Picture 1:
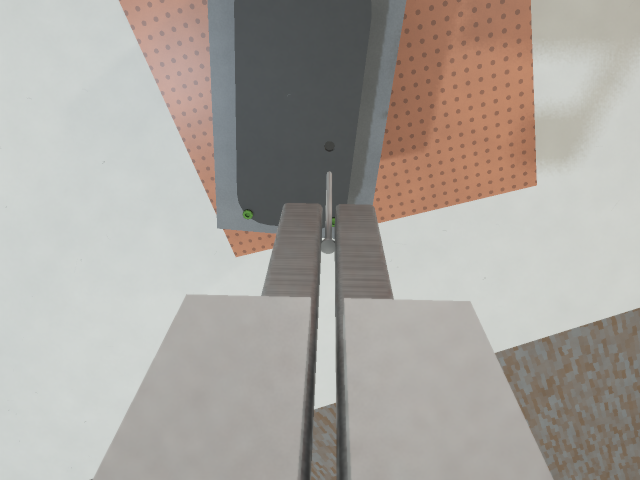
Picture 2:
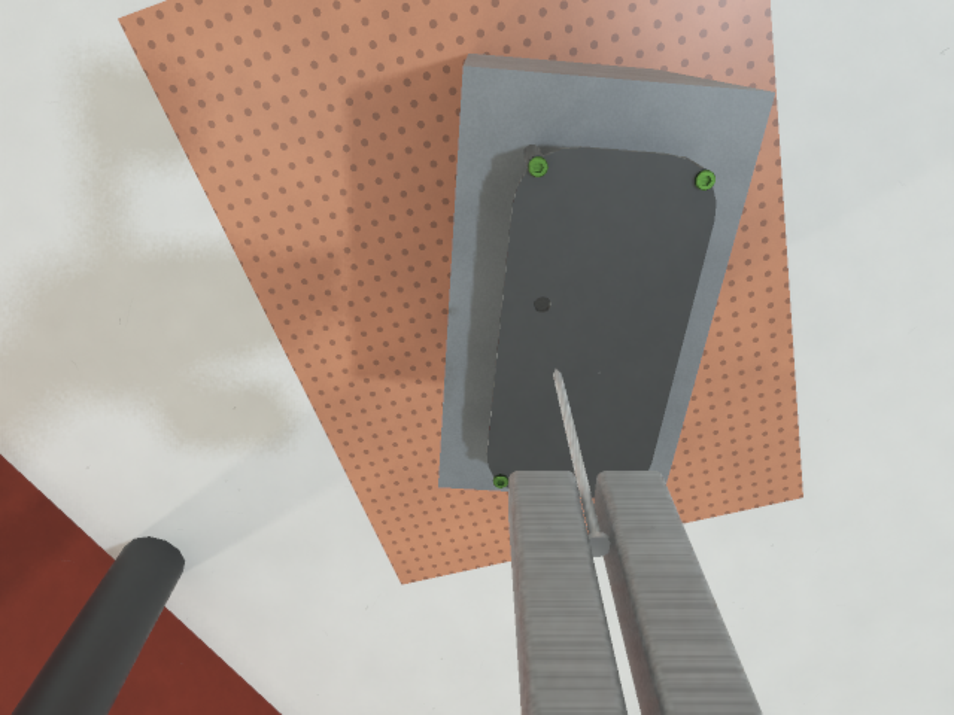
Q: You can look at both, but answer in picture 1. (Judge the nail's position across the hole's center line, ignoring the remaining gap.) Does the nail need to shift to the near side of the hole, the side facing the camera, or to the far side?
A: far
